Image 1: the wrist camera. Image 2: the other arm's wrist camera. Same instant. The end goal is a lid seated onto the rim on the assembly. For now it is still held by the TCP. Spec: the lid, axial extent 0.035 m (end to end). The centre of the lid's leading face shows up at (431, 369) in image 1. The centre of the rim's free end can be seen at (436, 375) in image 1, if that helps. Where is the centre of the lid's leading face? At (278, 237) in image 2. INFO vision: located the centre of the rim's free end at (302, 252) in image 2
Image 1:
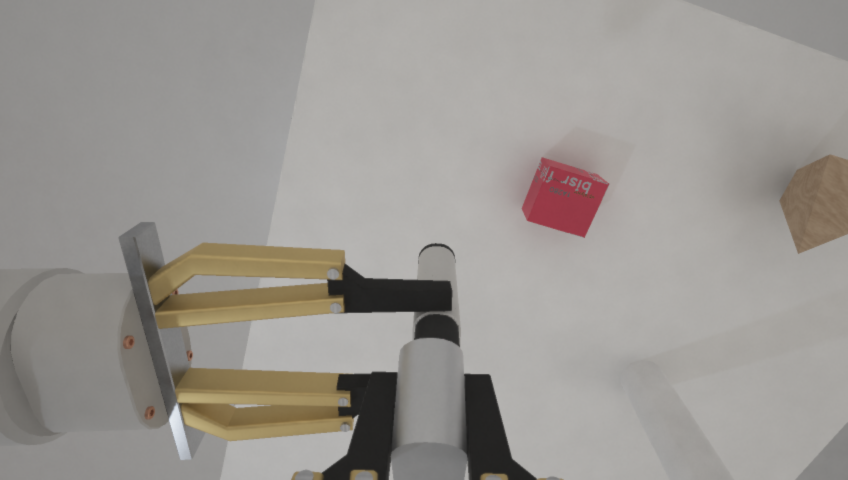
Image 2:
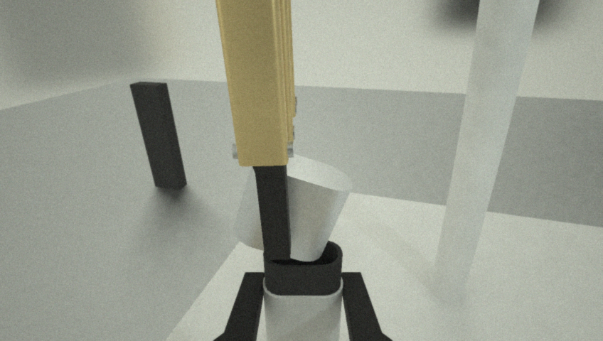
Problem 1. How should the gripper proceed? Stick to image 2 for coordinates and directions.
Swing the lid's rear end 19° to the left, pivoting on its leading end. Move the lid 11 mm to the right and 2 mm further from the camera. Then push it straight on.
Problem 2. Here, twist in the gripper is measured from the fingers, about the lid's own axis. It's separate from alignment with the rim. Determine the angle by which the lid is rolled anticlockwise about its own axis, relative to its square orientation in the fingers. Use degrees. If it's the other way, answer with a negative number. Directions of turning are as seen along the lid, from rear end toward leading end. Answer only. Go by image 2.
0
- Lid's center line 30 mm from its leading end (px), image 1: (429, 454)
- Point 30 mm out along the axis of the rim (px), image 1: (436, 436)
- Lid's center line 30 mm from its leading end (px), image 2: (300, 178)
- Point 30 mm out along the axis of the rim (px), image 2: (302, 194)
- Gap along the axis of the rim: 10 mm
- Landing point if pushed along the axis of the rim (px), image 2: (279, 255)
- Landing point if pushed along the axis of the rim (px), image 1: (431, 353)
